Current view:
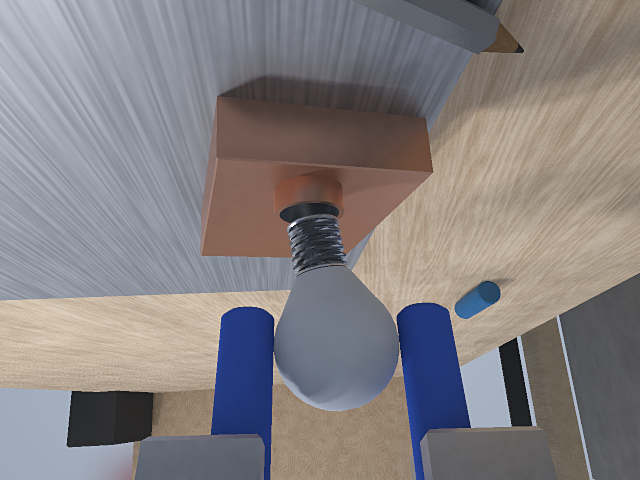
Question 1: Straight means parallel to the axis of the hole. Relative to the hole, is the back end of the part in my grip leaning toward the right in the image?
Yes
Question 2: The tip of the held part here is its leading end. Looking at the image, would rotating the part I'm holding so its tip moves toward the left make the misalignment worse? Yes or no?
Yes
